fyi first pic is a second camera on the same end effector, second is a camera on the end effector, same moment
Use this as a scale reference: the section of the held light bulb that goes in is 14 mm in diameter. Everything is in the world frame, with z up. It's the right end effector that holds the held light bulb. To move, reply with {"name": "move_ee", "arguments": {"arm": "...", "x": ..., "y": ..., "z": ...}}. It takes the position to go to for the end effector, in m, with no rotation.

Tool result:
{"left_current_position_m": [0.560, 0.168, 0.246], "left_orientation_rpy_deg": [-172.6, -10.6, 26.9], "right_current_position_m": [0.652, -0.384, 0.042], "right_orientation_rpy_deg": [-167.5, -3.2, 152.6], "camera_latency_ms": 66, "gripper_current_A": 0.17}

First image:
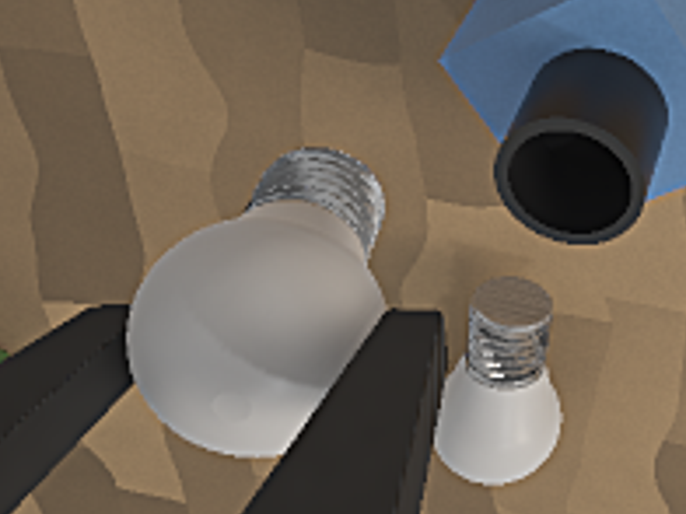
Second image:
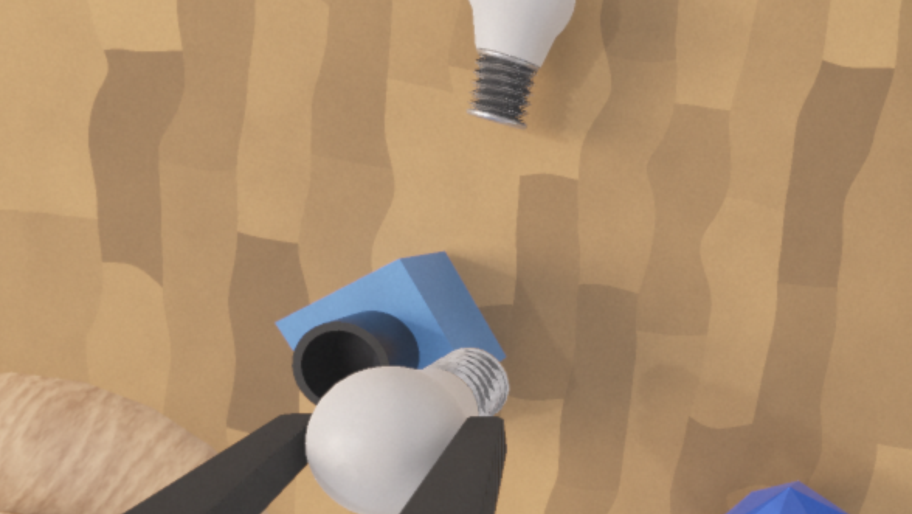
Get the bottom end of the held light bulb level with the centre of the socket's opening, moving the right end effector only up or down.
{"name": "move_ee", "arguments": {"arm": "right", "x": 0.652, "y": -0.384, "z": 0.035}}
